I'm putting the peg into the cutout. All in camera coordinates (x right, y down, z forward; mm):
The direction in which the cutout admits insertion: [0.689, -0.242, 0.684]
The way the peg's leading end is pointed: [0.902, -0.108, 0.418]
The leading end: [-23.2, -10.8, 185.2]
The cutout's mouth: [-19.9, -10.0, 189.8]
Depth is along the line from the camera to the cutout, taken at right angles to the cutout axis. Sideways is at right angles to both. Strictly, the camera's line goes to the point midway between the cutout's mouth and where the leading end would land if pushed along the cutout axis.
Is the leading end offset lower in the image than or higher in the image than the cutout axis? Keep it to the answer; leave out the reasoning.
higher

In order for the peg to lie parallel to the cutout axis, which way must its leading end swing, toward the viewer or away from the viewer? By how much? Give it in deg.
19 deg away

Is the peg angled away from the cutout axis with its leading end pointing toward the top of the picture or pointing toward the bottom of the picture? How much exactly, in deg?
9 deg down

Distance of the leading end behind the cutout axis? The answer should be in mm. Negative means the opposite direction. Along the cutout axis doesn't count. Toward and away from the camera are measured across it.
-1.2
